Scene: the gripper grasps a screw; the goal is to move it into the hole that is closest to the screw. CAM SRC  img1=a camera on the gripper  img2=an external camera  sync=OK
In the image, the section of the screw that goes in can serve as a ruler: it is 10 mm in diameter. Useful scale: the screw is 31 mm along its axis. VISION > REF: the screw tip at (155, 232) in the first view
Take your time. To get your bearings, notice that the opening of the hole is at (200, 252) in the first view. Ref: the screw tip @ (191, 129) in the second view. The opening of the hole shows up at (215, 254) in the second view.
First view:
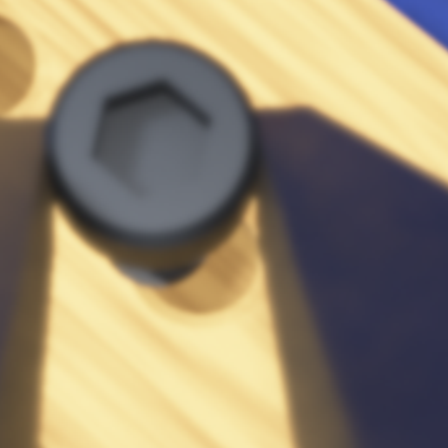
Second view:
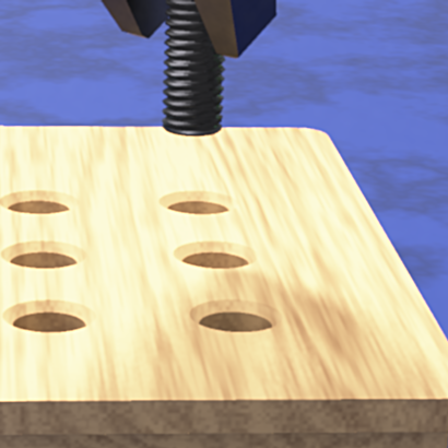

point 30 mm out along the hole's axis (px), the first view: (204, 175)
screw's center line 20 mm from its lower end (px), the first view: (153, 174)
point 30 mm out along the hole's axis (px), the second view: (223, 75)
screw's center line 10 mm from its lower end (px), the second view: (194, 67)
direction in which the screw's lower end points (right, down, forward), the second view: [-0.03, 0.92, 0.39]
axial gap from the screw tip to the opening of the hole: 20.9 mm
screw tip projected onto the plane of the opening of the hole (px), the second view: (187, 252)
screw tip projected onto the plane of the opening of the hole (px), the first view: (158, 280)

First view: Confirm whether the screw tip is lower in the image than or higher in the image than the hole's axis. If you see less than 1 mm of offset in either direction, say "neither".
lower

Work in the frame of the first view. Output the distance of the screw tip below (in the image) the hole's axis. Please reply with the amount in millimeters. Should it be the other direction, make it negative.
2.6

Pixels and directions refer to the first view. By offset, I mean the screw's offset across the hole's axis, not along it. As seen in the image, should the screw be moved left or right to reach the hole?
Right

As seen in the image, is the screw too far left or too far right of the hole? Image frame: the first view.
Too far left
